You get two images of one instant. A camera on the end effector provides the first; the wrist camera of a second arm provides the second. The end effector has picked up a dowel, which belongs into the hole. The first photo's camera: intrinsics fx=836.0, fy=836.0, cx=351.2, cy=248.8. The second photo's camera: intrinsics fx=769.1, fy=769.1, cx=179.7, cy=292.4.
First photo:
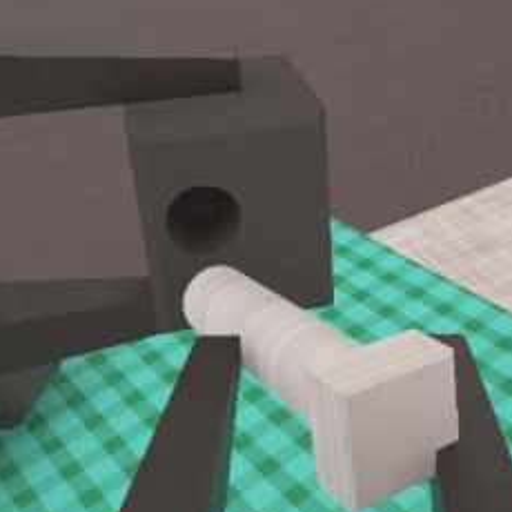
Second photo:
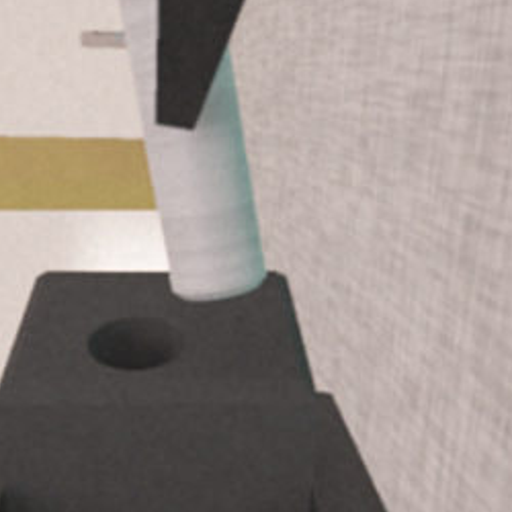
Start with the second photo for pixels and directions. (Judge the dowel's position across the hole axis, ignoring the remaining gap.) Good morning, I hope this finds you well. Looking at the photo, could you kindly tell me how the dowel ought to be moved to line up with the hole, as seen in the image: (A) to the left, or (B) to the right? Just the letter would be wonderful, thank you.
A

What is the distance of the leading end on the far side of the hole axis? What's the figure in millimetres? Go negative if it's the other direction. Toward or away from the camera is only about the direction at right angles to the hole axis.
0

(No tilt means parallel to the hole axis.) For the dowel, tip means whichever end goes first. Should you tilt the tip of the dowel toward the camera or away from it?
away

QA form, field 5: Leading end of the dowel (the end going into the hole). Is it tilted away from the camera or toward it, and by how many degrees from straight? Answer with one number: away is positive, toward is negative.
-17°

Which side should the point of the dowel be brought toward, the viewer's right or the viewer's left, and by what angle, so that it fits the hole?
The viewer's left, 10°

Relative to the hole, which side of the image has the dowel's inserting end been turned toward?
Right

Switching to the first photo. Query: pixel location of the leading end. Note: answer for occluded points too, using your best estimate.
[215, 298]

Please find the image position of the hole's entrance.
[203, 220]

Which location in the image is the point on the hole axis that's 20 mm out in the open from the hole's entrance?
[219, 276]

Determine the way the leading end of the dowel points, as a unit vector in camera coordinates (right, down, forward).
[-0.52, -0.22, 0.83]

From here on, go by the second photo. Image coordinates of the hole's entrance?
[135, 342]

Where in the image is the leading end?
[220, 289]

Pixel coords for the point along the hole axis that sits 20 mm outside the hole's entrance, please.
[131, 198]

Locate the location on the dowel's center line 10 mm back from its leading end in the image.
[206, 209]

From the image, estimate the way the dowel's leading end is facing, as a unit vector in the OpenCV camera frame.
[0.18, 0.96, 0.21]

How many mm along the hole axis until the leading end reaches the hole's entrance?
8 mm

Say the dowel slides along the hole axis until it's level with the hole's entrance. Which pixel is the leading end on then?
[219, 343]

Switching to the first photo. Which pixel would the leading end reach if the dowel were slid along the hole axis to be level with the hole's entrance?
[209, 275]
